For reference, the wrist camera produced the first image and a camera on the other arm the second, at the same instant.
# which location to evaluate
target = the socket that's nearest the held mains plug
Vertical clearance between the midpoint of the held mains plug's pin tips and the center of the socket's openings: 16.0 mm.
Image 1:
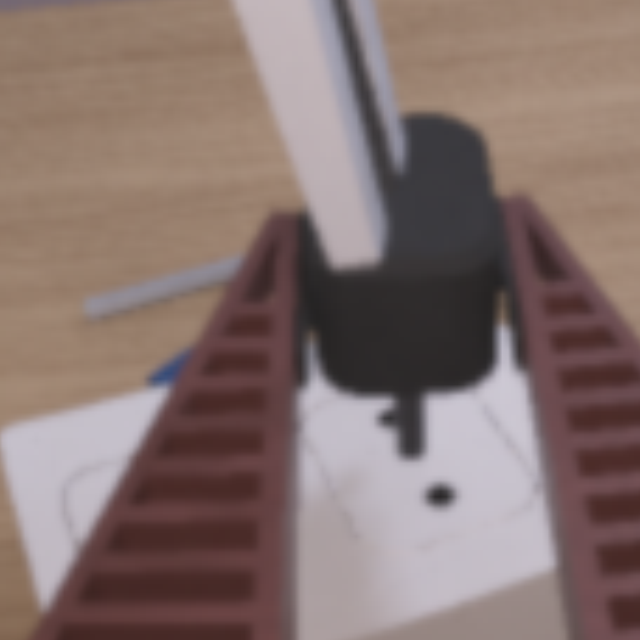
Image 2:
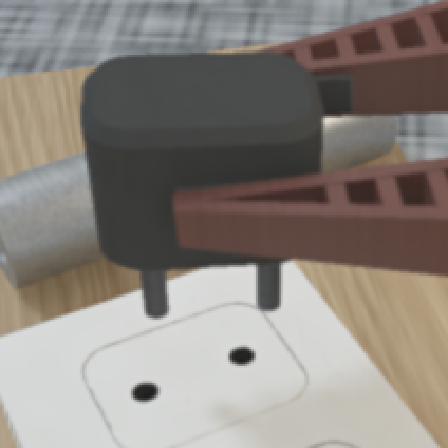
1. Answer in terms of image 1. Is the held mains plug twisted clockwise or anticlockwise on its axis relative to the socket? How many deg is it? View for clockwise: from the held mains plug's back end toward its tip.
clockwise, 20°
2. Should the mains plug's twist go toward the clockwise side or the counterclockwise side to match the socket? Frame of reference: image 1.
counterclockwise
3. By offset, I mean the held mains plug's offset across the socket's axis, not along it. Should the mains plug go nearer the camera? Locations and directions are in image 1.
No
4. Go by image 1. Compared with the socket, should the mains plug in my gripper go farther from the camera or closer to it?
It should go farther from the camera.
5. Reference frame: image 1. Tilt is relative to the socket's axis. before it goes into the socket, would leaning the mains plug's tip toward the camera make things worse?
no
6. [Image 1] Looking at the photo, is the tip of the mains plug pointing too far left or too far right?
It's pointing too far left.
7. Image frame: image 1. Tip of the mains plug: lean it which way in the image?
Right
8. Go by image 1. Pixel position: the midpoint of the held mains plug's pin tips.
(407, 404)
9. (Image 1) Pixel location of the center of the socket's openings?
(415, 456)
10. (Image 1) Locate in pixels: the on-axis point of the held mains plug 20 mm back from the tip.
(404, 305)
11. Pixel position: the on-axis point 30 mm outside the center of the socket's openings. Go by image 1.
(405, 311)
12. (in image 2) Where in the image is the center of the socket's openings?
(194, 373)
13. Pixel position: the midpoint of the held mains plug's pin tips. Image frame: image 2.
(213, 309)
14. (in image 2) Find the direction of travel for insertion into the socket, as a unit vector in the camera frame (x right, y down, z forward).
[-0.01, 0.67, 0.74]
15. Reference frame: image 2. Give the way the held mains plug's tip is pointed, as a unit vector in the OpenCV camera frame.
[-0.06, 0.70, 0.71]
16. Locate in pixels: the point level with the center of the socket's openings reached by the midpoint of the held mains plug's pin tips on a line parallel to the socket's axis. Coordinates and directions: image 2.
(221, 373)
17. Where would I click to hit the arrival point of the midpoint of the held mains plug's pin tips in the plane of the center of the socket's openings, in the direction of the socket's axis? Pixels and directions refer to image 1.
(413, 478)
